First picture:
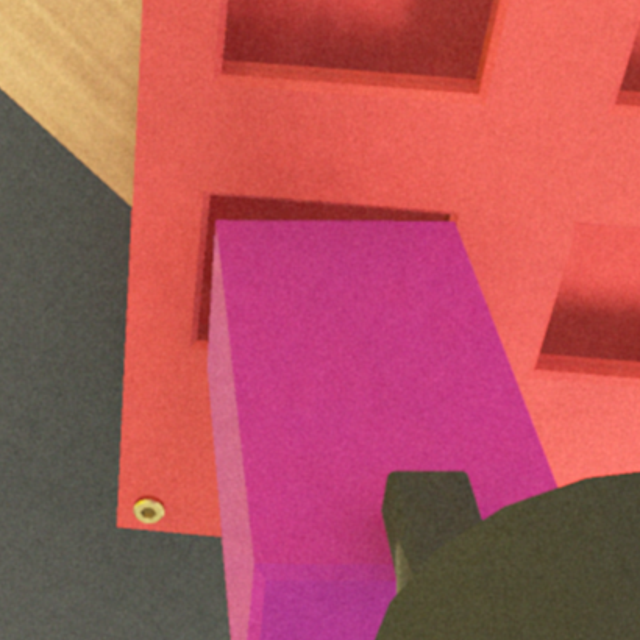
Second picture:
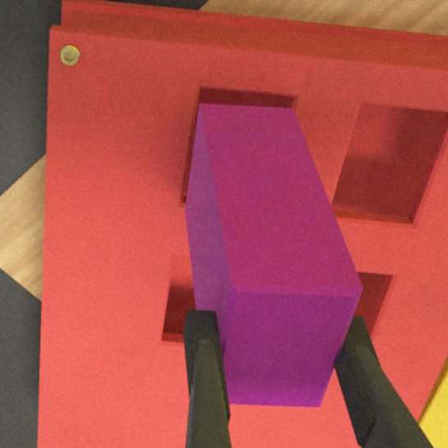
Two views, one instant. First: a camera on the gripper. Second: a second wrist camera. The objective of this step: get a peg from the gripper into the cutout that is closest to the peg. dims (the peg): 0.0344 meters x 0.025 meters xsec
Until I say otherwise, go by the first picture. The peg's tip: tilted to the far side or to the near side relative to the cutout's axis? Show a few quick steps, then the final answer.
If it were straight, the peg would be seen about 33° from end-on
It's seen about 32° from end-on
Its tail end leans 33 - 32 = 1° to the near side, so its tip points to the far side
Final answer: far side

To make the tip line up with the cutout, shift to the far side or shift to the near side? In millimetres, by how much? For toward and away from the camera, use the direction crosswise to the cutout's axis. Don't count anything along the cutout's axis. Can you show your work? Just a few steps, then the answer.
The first picture: tip at (325, 292), cutout at (317, 283)
The second picture: tip at (235, 160), cutout at (235, 153)
Let g be the gap along the axis, d the offset away from the first picture's camera, and s the offset to the right in the first picture
s ≈ 1.0 mm
In the first picture it looks 1.4 mm out along the axis: 0.53 g + 0.85 d = 1.4
In the second picture it looks -0.5 mm across the axis (right is positive): -0.97 d - 0.23 s = -0.5
Solving: g = 2.2 mm, d = 0.3 mm
Final answer: 0.3 mm to the near side

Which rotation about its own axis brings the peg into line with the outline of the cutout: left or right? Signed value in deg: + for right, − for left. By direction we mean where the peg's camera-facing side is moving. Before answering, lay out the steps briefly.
Across its tip, its midline runs from (219, 292) to (431, 293)
Matched to the cutout, that would run from (219, 289) to (430, 296)
So it's rolled about 2° left
Final answer: 2

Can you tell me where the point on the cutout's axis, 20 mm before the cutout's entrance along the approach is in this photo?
(318, 360)

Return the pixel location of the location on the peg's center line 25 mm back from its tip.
(345, 387)

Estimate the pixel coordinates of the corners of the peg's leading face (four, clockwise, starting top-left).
(223, 224), (443, 225), (419, 356), (215, 356)

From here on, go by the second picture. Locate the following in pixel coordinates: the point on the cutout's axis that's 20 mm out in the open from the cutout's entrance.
(243, 185)

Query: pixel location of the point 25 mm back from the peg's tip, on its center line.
(247, 210)

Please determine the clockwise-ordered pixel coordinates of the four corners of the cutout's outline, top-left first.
(200, 88), (294, 98), (267, 212), (182, 204)

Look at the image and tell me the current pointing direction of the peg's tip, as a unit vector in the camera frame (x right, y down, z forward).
[0.00, -0.66, 0.75]

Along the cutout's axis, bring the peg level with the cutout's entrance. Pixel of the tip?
(234, 157)

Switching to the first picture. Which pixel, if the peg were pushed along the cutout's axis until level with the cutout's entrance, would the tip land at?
(324, 285)
